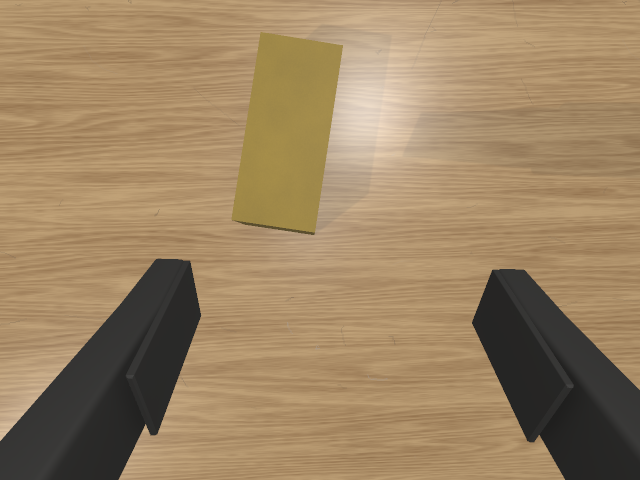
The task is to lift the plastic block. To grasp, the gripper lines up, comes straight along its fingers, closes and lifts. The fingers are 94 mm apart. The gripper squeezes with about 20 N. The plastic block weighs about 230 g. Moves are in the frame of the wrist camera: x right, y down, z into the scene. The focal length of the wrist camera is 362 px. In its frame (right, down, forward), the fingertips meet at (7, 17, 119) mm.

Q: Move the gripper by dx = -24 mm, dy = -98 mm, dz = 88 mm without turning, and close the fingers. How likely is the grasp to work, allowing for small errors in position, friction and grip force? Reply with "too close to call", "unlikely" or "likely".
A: too close to call

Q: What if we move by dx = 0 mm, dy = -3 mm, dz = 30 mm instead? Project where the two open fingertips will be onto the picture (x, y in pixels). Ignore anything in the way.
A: (220, 271) and (448, 278)

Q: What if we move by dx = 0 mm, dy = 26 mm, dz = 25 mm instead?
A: (218, 345) and (452, 350)
